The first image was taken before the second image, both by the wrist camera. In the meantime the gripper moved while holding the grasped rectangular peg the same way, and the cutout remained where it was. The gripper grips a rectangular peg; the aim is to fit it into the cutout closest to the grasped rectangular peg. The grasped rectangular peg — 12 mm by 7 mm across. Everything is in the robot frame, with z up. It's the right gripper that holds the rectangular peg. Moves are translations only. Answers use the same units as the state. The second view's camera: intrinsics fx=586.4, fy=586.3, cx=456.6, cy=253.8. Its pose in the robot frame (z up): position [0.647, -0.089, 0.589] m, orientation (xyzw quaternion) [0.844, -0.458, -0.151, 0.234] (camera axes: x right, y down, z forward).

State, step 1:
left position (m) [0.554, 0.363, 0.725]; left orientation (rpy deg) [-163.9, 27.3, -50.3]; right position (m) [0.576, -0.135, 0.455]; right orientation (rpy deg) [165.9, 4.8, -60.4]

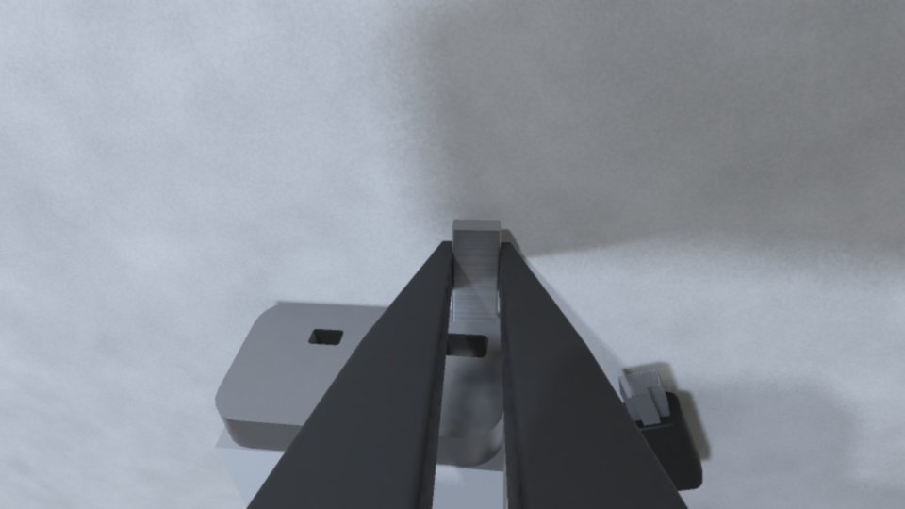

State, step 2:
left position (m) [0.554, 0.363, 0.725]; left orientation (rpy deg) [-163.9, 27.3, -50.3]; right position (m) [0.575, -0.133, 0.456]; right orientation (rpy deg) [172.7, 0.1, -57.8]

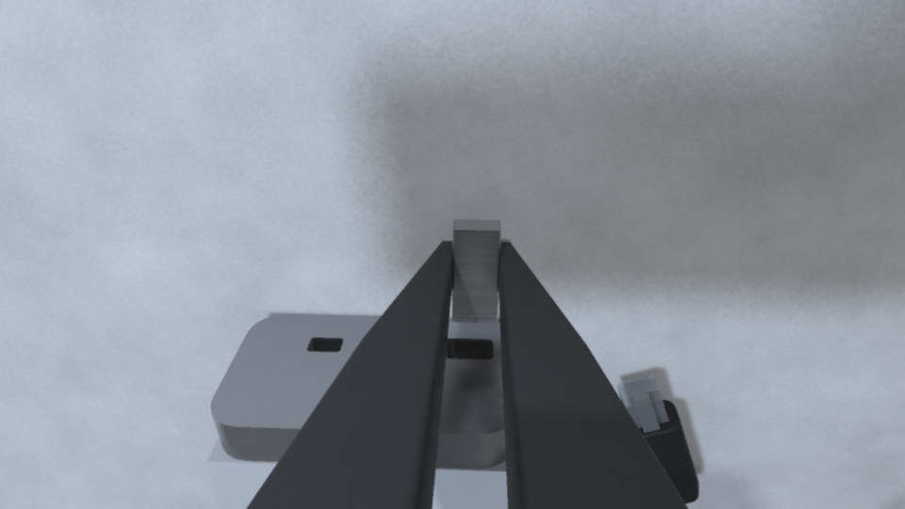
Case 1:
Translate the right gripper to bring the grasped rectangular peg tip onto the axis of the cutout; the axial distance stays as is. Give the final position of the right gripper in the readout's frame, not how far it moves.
[0.574, -0.132, 0.455]
